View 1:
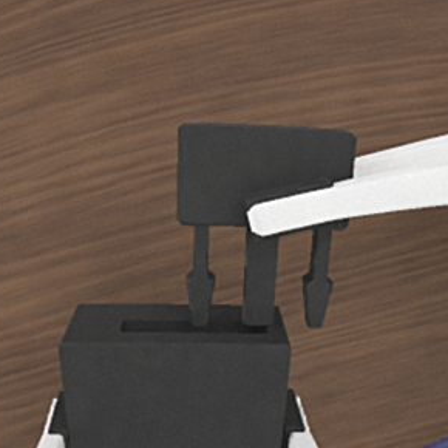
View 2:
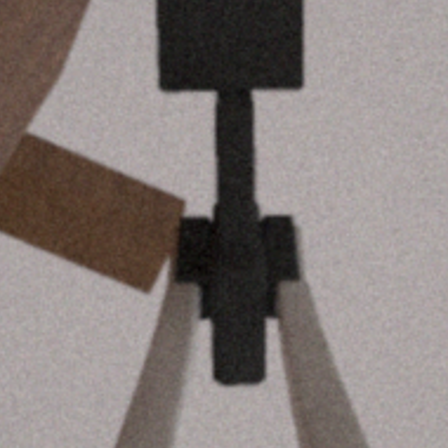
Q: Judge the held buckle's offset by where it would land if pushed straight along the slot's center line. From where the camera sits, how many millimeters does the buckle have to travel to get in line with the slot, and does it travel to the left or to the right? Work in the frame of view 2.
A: 1.9 mm, to the right

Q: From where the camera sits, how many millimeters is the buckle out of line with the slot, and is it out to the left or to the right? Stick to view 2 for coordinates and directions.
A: 1.9 mm, to the left

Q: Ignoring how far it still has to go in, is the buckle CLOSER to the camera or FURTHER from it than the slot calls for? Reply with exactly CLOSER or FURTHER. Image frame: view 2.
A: CLOSER
